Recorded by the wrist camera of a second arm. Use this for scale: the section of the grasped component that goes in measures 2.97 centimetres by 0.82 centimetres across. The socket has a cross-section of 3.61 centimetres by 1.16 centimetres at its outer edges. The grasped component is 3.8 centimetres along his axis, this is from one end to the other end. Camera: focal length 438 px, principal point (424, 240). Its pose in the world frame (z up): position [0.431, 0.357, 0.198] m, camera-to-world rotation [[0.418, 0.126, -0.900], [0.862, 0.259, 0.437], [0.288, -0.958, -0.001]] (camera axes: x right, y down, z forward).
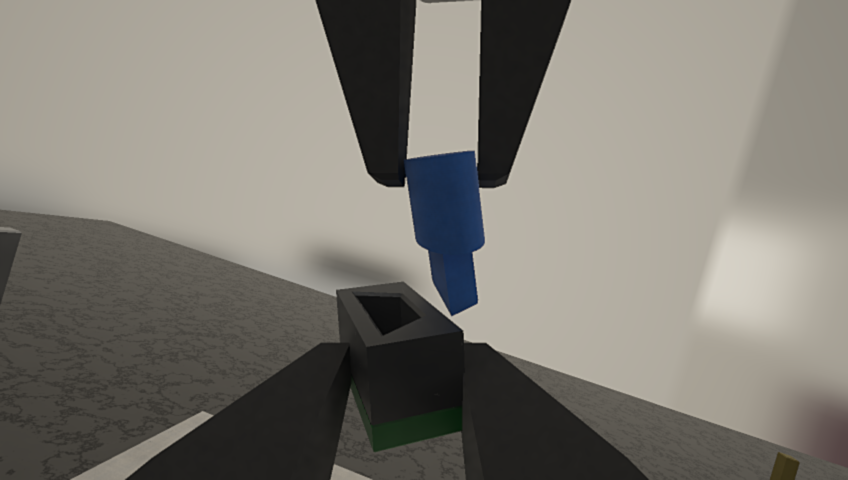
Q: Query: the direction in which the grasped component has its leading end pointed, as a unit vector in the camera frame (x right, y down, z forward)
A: [0.14, 0.97, 0.20]
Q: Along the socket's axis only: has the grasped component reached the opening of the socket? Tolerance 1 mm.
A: yes
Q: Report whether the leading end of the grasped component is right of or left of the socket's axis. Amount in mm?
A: right, 17.7 mm
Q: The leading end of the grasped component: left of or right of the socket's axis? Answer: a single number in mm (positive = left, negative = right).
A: -17.7
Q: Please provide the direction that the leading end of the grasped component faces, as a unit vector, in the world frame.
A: [0.00, 0.46, -0.89]
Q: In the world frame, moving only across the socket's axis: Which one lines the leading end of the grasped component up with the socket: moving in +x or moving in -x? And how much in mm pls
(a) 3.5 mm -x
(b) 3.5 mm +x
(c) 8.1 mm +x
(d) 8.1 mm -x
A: a
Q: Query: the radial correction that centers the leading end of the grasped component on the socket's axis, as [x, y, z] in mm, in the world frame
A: [-3.5, -16.6, -6.4]
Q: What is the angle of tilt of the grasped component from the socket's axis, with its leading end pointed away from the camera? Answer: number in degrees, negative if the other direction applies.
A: 2
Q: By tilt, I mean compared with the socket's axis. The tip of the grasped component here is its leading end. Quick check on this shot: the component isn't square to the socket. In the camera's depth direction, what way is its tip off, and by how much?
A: Away from the camera, 2°
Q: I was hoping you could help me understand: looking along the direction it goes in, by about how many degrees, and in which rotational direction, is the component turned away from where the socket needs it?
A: 11° clockwise
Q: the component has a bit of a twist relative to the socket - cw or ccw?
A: cw
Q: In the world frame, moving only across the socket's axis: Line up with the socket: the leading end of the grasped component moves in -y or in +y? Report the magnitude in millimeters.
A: -y, 16.6 mm
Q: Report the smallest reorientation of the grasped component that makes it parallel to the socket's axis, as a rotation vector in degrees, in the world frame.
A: [-6, 0, 0]
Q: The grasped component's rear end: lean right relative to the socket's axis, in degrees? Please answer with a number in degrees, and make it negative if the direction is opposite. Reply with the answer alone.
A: -6
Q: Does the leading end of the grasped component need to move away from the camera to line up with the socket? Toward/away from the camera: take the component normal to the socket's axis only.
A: no
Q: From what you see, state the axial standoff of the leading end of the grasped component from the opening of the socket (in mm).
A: 0.9 mm
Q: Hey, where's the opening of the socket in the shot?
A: (389, 306)
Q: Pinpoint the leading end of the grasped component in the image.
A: (455, 295)
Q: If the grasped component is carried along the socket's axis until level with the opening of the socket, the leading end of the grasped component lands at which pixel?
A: (455, 299)
